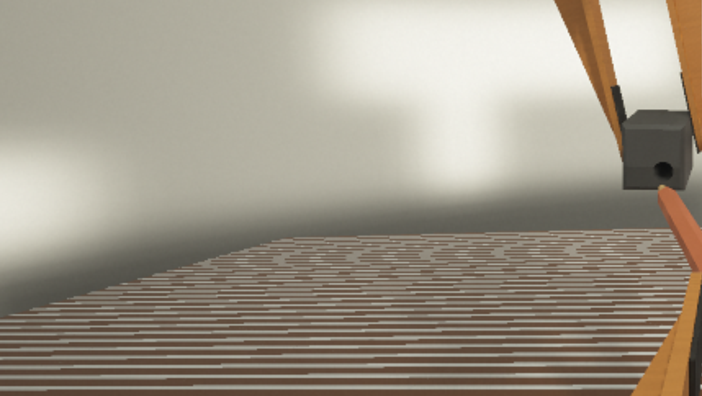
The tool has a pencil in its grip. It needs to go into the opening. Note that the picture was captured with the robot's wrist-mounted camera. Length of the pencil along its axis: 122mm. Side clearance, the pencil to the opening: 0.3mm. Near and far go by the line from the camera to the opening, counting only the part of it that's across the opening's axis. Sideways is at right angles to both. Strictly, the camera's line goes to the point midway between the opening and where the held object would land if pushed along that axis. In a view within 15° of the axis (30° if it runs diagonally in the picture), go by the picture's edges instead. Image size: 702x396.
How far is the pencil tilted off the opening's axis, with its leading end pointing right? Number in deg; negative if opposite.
-13
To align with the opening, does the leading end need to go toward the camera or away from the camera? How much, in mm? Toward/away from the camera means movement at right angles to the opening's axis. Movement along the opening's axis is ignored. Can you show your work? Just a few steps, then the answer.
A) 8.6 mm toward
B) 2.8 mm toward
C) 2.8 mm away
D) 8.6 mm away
Leading end at (659, 184), opening at (663, 171)
Gap along the axis ≈ 7.8 mm
Pushed straight in, it lands at (662, 179)
Its miss has a component of 7.0 px away from the camera
Scale that way ≈ 2.47 px/mm
Offset = 7.0 / 2.47 = 2.8 mm
Answer: B
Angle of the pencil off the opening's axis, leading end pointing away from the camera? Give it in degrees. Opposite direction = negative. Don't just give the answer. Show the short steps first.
Leading end at (659, 184)
50 mm back along its center line: (683, 226)
If it were straight, that would be at (634, 234)
The difference has a component of 26.3 px toward the camera
At about 3.25 px/mm, that's 26.3 / 3.25 = 8.1 mm
Its back end leans asin(8.1 / 50) = 9° that way, so its leading end points away from the camera
Answer: +9
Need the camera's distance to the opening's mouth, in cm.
22.4 cm
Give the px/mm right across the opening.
2.6
